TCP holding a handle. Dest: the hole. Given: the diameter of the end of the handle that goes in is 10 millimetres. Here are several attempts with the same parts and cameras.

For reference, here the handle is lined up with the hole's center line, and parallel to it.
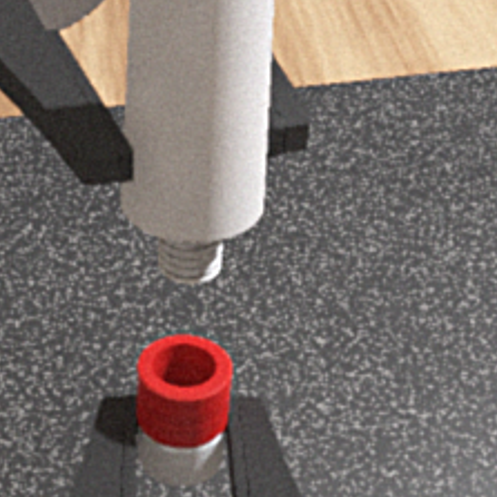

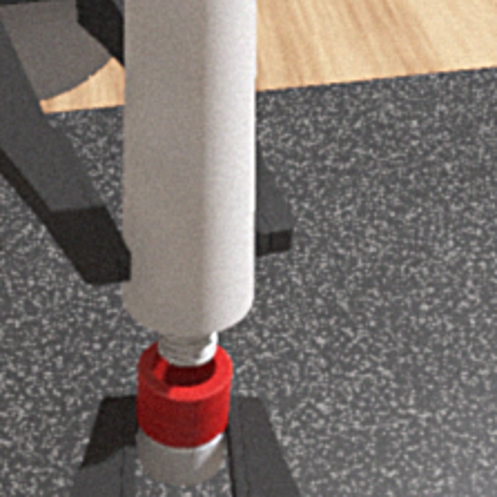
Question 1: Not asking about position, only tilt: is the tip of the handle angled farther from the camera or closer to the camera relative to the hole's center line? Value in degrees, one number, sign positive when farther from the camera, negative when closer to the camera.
1
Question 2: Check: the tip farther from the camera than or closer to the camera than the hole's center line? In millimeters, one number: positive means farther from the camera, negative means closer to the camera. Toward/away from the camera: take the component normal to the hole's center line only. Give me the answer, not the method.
-1
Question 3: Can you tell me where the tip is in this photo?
x=186, y=347
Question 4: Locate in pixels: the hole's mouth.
x=184, y=365
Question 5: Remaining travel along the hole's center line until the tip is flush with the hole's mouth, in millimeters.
5 mm

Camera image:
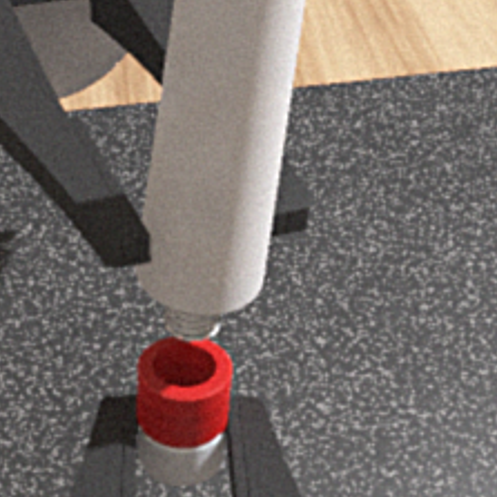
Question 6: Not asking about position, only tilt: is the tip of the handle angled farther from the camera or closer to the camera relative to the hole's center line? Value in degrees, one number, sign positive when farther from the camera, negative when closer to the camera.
3
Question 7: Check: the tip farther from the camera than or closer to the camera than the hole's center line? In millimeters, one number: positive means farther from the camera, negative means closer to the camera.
5
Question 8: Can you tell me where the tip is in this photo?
x=191, y=322
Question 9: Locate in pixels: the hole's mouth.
x=184, y=365
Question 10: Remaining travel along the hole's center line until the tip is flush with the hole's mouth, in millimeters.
5 mm
